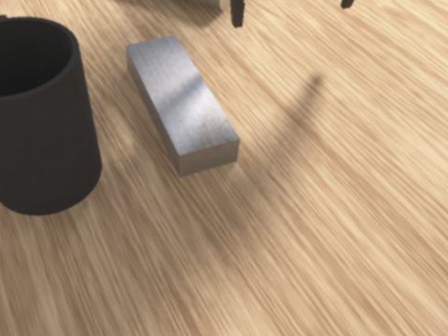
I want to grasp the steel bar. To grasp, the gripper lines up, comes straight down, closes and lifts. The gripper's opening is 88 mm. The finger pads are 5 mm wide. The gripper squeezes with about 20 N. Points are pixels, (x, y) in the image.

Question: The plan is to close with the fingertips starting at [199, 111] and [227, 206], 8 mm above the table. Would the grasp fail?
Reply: Yes.
